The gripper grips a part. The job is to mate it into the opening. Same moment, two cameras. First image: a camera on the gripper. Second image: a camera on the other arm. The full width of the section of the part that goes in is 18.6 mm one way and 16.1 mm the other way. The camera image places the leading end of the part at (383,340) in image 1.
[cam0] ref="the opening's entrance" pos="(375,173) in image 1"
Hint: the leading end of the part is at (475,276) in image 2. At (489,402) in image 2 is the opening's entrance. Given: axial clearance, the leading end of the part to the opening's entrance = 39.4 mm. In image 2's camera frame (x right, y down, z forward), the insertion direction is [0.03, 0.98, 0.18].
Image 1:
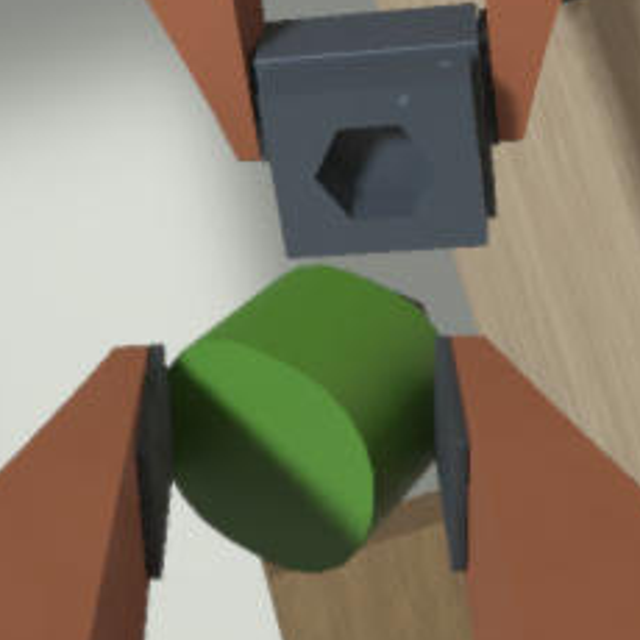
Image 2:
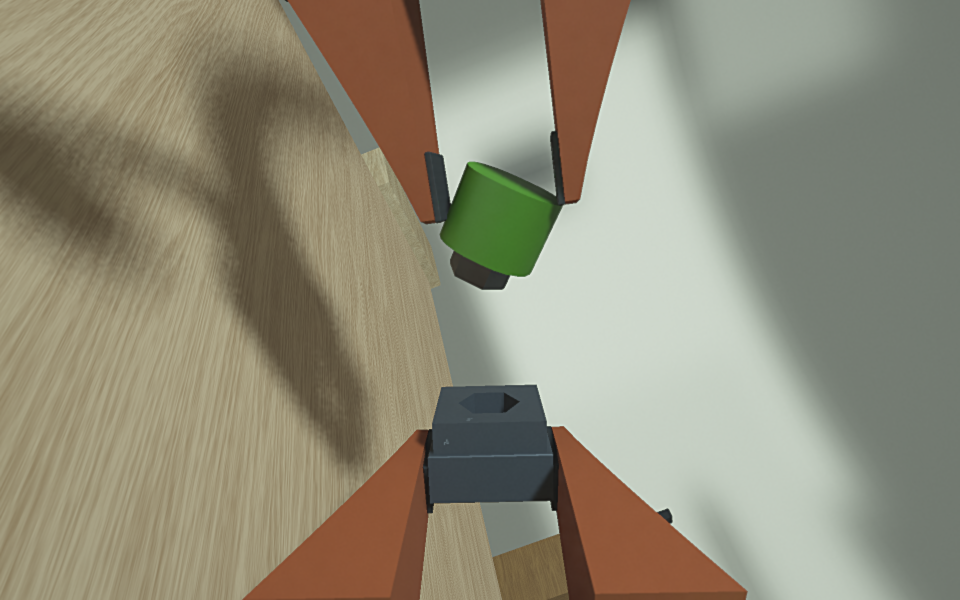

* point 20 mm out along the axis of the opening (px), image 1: (368,249)
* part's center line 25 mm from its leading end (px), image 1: (283,435)
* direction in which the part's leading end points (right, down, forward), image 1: [0.53, -0.22, 0.82]
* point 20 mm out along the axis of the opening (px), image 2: (487,340)
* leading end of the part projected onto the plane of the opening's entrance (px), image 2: (480,401)
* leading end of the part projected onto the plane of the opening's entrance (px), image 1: (393,175)

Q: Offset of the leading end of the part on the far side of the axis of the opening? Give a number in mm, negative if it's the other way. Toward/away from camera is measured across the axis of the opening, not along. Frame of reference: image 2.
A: 1

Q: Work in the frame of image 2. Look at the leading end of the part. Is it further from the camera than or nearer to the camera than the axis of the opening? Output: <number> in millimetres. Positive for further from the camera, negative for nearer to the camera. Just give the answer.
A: 1

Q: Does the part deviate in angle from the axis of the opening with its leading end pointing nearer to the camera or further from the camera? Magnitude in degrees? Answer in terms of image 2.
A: further, 13°

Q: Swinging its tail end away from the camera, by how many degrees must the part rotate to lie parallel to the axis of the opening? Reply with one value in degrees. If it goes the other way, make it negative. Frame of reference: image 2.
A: 13

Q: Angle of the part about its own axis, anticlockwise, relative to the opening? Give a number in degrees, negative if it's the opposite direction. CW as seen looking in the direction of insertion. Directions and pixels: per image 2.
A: -15

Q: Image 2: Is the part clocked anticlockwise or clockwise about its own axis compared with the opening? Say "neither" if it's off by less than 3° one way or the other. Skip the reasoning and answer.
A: clockwise

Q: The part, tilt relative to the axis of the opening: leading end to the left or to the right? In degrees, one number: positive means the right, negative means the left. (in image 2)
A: -24
